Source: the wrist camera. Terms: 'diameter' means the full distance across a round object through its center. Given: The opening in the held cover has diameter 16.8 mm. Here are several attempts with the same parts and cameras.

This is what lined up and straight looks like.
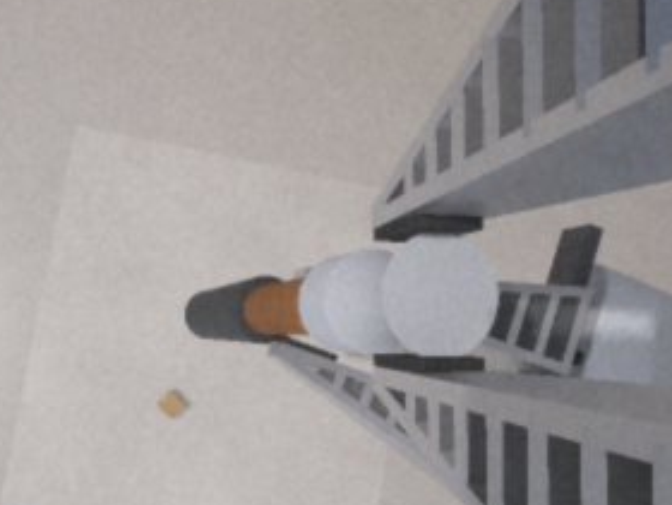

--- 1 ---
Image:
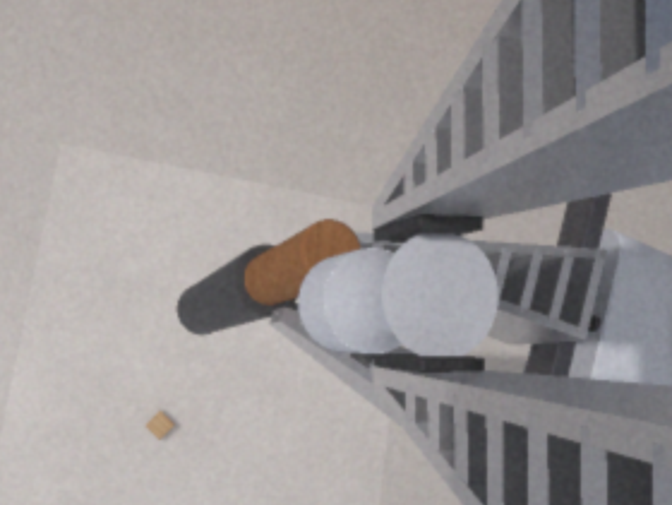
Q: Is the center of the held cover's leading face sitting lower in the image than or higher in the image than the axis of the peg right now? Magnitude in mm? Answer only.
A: Lower, 12.2 mm
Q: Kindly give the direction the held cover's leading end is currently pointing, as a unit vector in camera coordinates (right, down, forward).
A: [-0.22, 0.02, 0.97]
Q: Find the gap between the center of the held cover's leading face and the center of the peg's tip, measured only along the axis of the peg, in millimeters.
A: 1.9 mm

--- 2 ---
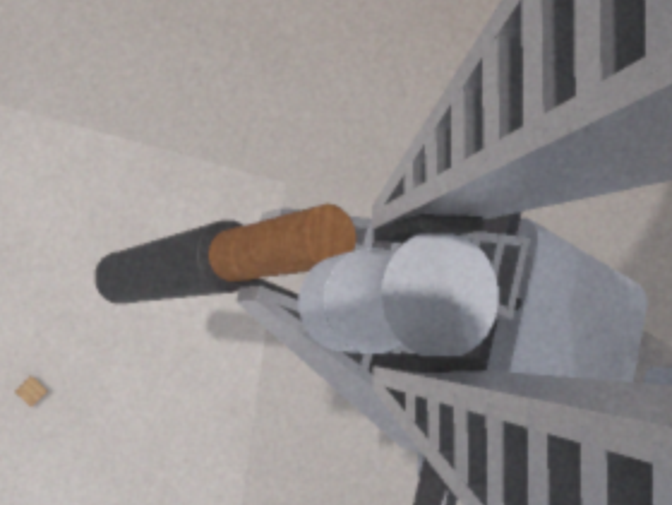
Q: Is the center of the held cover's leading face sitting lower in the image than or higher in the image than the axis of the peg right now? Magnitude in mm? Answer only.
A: Lower, 15.8 mm
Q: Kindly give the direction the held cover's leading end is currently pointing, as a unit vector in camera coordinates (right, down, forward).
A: [-0.22, 0.02, 0.97]
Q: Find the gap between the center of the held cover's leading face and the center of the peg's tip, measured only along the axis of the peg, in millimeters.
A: 5.0 mm

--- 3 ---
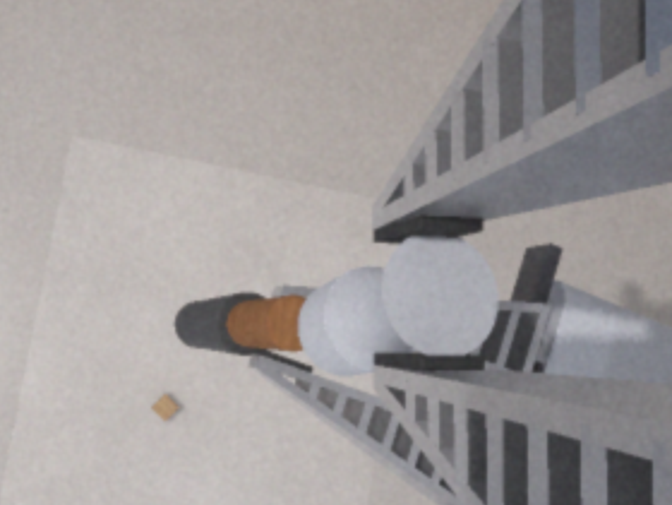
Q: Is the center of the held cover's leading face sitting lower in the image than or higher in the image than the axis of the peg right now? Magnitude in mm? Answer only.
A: Lower, 1.3 mm
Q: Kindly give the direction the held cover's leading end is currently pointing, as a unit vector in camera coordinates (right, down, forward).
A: [-0.23, 0.16, 0.96]
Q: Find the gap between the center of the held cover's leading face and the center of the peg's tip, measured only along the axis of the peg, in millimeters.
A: 30.1 mm

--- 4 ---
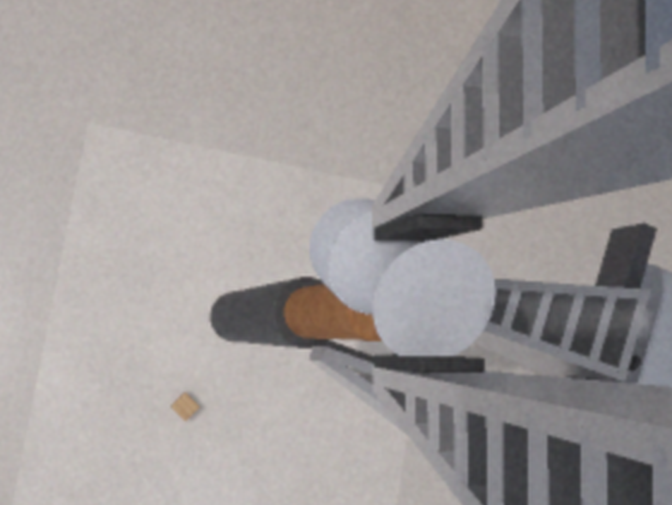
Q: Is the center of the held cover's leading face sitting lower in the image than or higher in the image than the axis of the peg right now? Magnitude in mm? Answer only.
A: Higher, 15.1 mm
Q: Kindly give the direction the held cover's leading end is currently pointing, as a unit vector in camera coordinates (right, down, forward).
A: [-0.14, -0.31, 0.94]
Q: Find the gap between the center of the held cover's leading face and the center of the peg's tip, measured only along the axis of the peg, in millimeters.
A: 3.7 mm

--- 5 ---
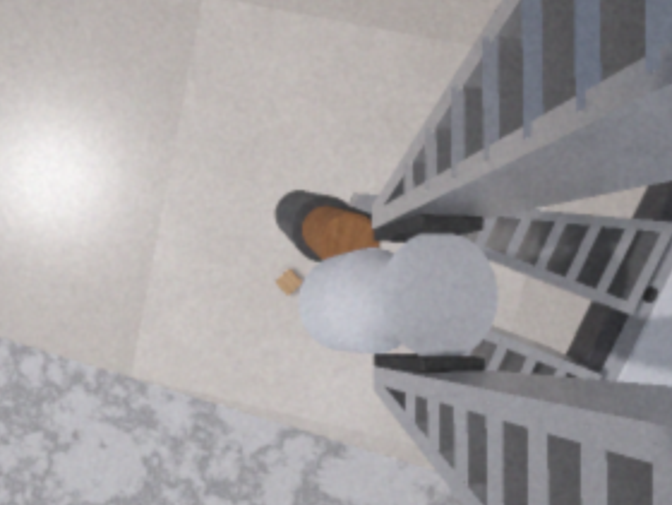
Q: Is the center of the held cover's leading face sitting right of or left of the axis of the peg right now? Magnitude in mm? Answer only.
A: Left, 4.9 mm
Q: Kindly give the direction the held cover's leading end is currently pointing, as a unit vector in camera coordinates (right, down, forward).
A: [-0.22, 0.02, 0.97]
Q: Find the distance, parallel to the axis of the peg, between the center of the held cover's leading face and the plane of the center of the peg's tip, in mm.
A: Hard to tell when looking along the axis: about 11 to 30 mm. A side view would settle it.

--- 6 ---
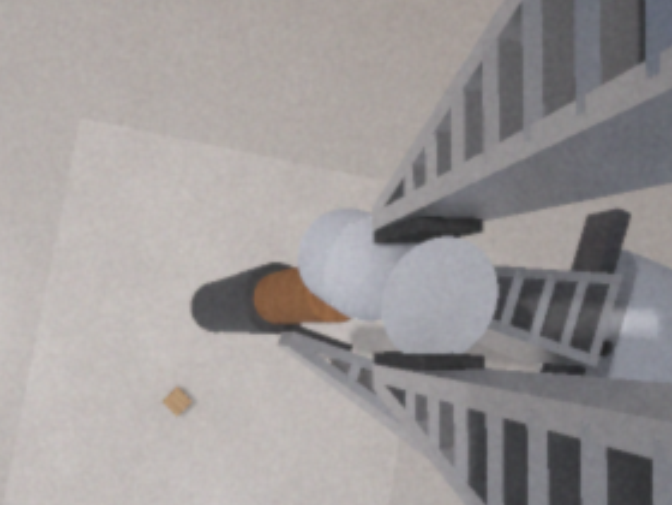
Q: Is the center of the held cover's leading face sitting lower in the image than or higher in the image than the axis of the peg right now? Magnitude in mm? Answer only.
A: Higher, 7.5 mm
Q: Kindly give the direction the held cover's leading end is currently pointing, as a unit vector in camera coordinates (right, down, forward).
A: [-0.23, -0.25, 0.94]
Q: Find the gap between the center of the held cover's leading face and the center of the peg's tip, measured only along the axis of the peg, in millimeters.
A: 3.7 mm

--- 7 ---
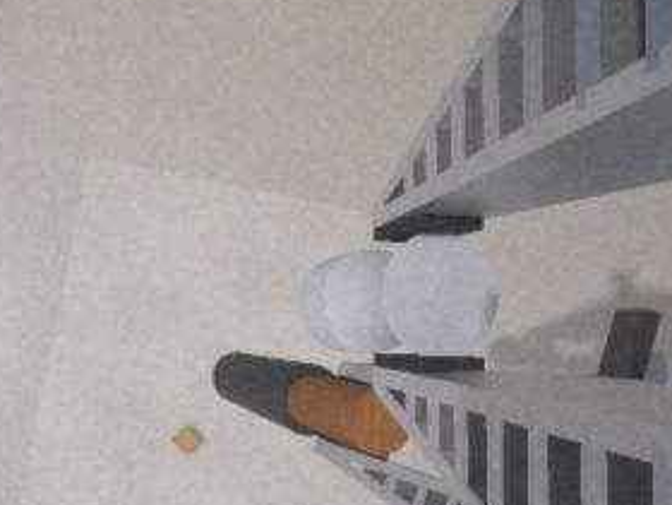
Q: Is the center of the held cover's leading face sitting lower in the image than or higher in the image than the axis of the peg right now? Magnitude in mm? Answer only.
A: Higher, 26.1 mm
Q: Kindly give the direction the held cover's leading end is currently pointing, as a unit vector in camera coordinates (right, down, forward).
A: [-0.22, 0.02, 0.97]
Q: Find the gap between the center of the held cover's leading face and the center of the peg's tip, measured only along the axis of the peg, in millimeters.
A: 1.5 mm
